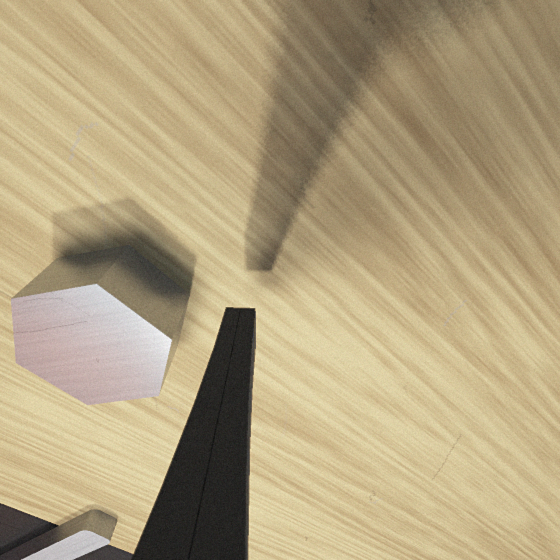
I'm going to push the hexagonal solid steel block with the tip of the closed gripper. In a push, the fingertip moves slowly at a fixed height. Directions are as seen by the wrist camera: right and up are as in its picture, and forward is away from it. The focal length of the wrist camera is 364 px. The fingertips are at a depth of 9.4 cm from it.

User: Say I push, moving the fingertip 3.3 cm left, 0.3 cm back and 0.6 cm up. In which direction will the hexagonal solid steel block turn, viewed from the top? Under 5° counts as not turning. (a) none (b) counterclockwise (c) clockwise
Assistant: b

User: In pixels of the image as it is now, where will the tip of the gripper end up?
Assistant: [107, 296]

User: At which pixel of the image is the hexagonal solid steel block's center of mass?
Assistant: [107, 327]

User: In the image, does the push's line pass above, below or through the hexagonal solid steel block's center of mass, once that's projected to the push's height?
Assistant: Above it

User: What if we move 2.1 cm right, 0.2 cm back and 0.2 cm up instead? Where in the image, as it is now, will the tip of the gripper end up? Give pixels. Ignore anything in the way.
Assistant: [325, 314]

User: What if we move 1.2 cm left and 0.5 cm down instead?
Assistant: [197, 339]
